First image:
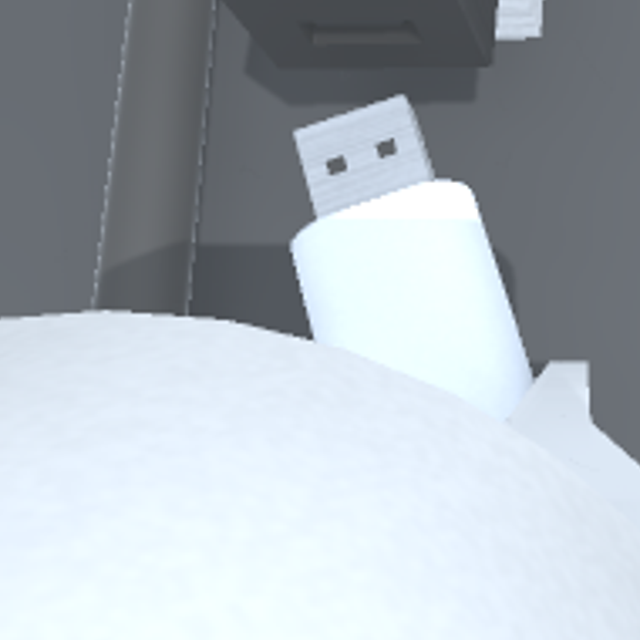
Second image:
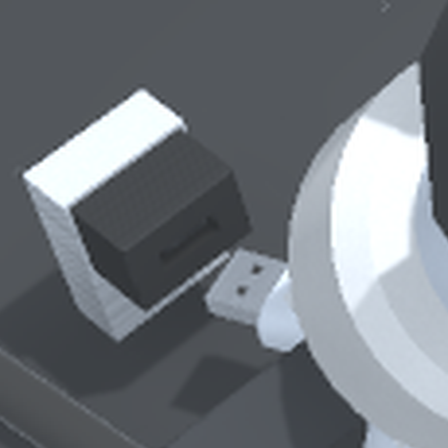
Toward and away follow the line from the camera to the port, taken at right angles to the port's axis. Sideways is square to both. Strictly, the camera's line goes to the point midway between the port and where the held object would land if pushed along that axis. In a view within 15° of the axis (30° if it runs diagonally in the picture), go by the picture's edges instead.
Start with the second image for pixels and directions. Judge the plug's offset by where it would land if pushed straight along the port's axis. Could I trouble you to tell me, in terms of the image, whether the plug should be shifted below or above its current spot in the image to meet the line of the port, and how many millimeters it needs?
Above, 1.6 mm
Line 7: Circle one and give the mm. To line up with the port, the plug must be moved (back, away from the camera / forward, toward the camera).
Forward, toward the camera, 2.7 mm
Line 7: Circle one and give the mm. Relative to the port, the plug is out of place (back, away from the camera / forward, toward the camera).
Back, away from the camera, 2.7 mm
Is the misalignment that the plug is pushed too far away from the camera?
Yes
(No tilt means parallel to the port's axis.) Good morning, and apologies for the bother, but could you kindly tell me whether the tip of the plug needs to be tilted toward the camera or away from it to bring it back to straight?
Away
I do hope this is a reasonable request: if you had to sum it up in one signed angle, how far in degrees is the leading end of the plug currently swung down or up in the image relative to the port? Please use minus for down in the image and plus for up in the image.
-20°
